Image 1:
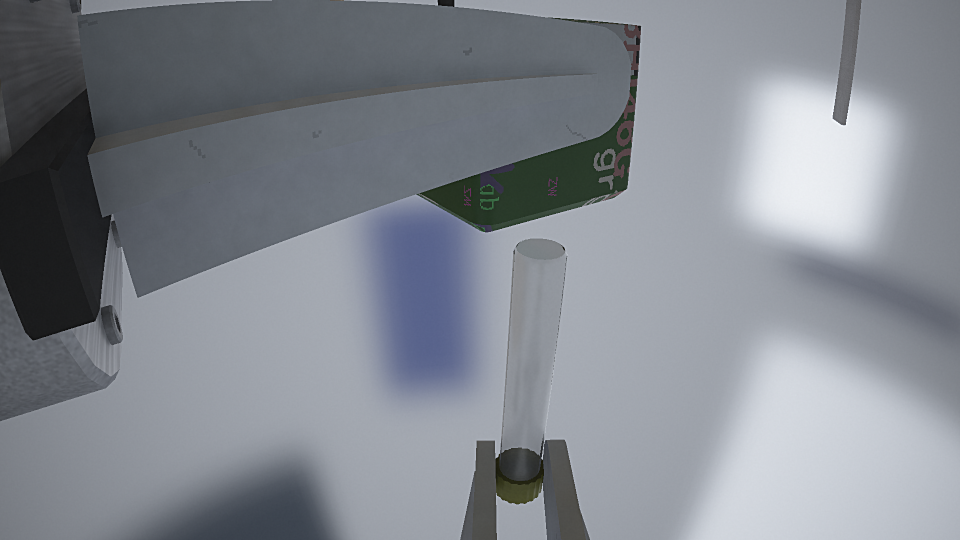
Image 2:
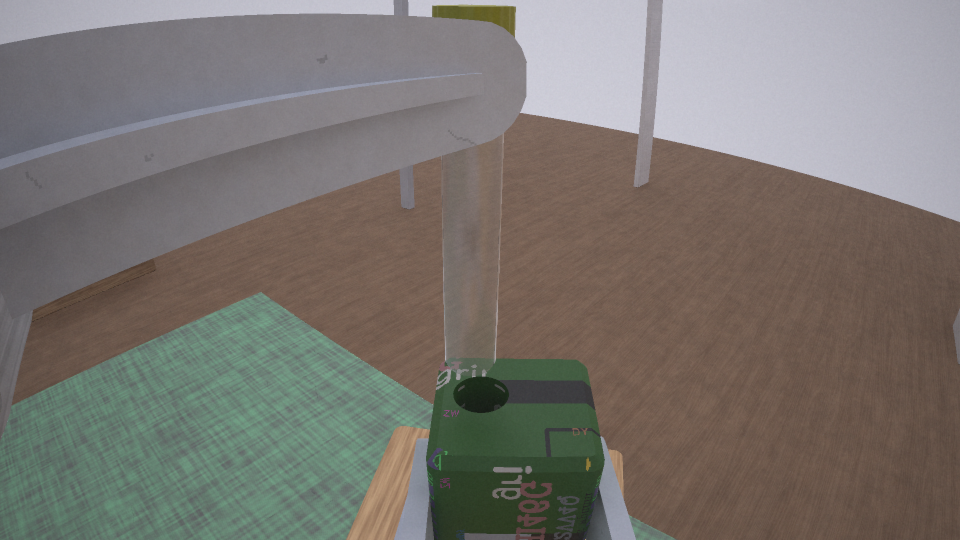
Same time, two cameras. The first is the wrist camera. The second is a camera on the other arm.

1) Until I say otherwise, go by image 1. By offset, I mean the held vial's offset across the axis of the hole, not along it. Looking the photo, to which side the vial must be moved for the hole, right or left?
Left
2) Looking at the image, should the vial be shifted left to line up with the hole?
Yes
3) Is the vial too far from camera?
No
